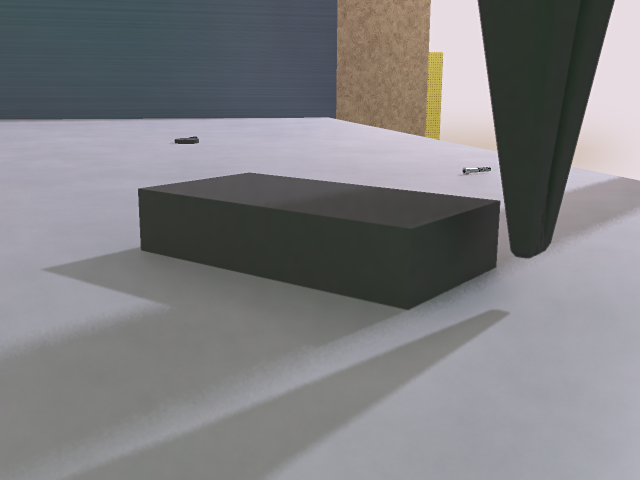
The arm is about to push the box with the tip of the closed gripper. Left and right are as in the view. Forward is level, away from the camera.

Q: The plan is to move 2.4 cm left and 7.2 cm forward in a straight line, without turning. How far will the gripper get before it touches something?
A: About 2.2 cm
